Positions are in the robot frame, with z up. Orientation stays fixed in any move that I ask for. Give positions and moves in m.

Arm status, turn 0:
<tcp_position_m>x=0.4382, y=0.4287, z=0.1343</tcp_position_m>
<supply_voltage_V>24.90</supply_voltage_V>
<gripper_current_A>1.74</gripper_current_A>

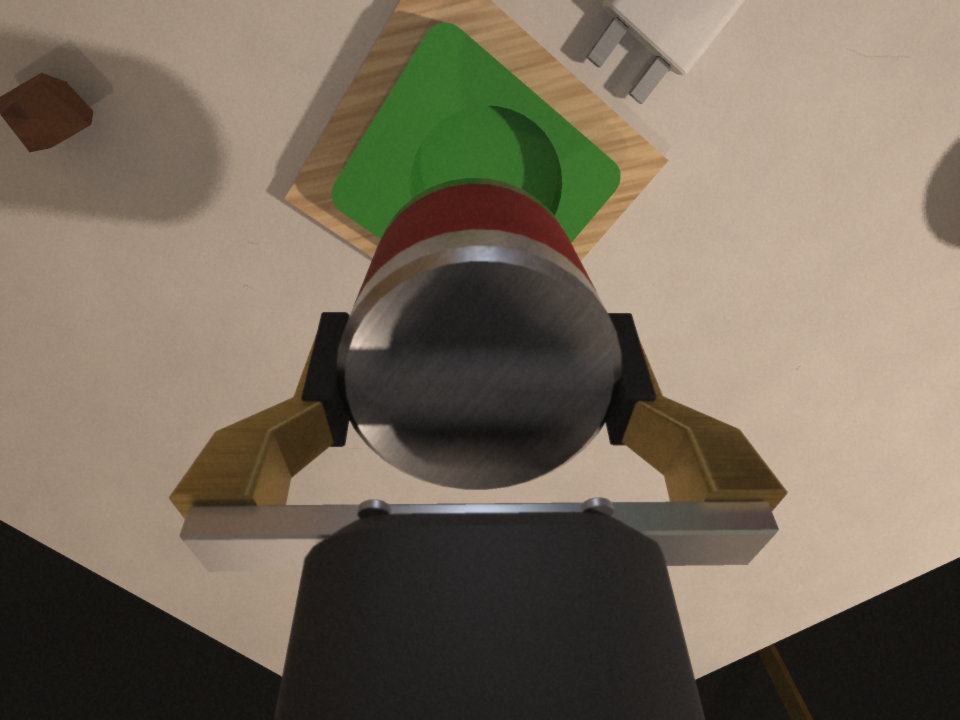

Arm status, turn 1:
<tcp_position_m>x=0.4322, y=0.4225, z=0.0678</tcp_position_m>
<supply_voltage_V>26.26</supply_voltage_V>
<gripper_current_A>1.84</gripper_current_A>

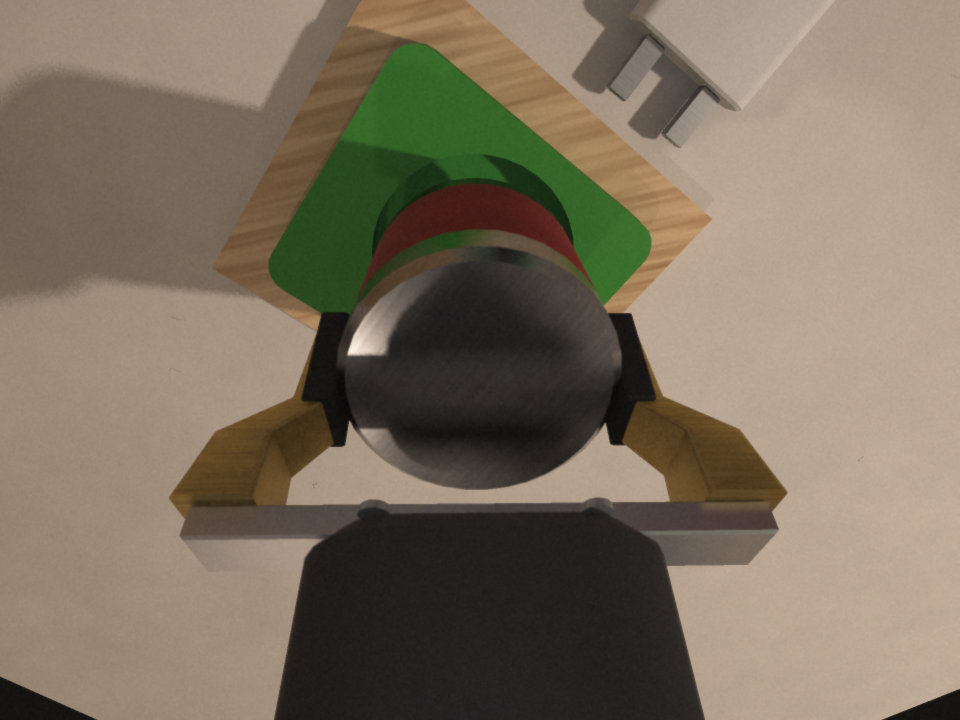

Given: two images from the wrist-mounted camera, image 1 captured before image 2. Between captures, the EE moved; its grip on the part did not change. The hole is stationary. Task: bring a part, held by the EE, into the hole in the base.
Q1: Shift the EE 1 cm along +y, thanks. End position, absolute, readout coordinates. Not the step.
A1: x=0.4322, y=0.4325, z=0.0678

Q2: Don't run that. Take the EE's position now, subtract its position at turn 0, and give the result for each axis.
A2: x=-0.0060, y=-0.0062, z=-0.0665
